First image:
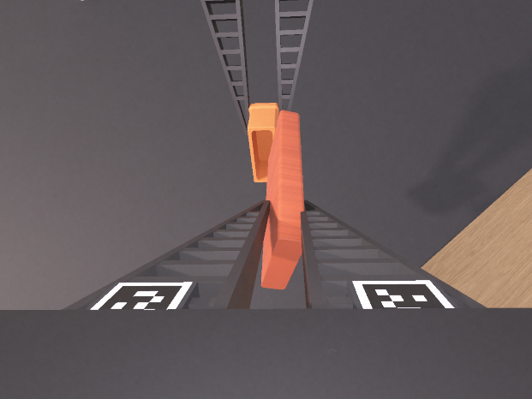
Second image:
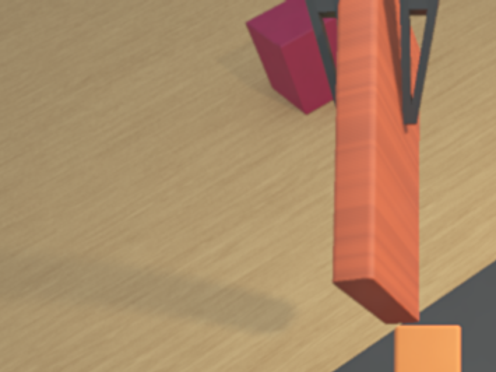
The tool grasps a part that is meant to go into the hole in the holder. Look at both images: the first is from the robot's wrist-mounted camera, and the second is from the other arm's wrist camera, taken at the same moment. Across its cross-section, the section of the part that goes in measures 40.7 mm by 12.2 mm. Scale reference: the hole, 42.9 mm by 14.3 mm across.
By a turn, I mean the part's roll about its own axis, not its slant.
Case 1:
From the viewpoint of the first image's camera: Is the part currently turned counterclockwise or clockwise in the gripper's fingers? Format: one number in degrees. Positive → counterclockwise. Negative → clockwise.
-14.7
